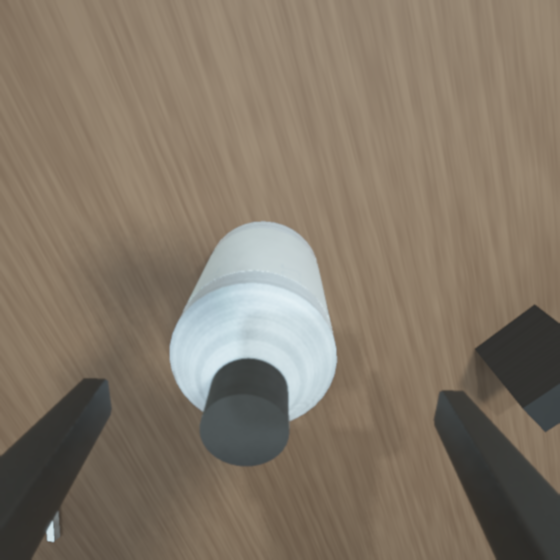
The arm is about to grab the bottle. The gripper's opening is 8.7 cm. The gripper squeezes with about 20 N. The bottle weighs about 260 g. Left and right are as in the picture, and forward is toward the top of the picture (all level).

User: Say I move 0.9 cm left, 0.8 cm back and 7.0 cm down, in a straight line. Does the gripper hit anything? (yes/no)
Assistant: no

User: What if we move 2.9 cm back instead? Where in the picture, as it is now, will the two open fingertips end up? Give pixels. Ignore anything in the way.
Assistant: [124, 478] and [422, 488]

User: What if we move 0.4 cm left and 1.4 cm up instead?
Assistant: [72, 431] and [440, 443]

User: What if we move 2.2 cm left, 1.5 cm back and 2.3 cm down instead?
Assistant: [77, 389] and [341, 398]
